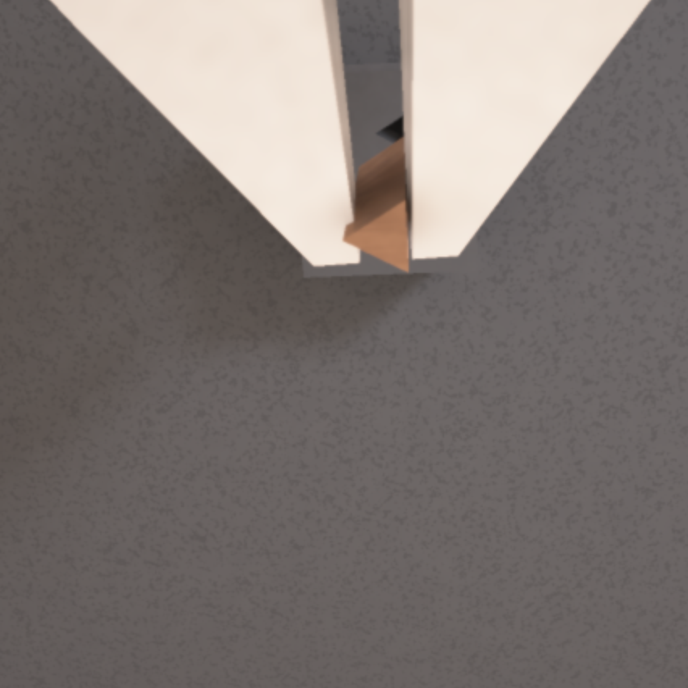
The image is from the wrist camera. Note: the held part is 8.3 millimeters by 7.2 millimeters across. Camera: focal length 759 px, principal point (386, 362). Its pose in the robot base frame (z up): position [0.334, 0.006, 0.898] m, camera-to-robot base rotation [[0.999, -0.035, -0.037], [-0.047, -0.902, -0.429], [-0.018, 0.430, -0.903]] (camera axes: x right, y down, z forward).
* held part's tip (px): (390, 164)
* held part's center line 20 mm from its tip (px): (388, 201)
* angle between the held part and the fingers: 57 deg
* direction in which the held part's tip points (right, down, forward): [0.02, -0.46, 0.89]
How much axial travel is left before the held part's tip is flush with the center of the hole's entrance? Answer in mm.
Can't tell exactly when looking along the axis: about 4 to 18 mm. A look from the side would help.
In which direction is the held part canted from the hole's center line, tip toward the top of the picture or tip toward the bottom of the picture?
up
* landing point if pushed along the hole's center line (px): (392, 146)
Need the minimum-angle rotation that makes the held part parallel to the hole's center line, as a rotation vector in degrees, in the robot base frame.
[-2, 0, 0]
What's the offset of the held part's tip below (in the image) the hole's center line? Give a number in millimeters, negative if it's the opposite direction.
2.4
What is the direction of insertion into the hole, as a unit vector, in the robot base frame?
[0.00, 0.00, -1.00]
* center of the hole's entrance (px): (406, 132)
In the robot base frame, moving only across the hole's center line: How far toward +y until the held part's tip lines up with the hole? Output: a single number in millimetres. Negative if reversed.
2.3
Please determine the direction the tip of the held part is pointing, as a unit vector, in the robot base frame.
[0.01, 0.04, -1.00]
